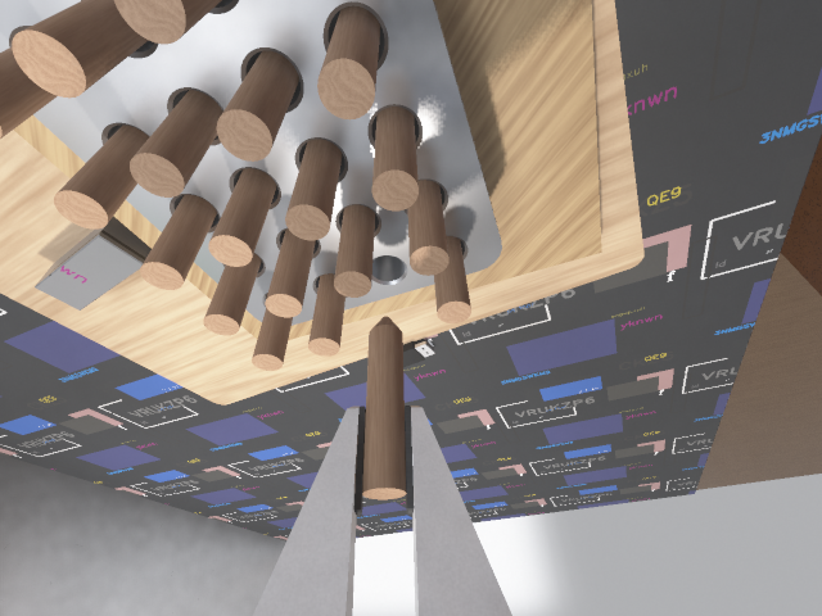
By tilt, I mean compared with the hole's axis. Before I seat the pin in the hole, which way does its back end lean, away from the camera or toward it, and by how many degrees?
Away from the camera, by 2 degrees.
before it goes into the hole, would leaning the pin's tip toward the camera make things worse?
yes
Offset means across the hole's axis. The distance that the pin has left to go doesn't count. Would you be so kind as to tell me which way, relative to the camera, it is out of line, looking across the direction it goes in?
Toward the camera
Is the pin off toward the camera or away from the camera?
toward the camera
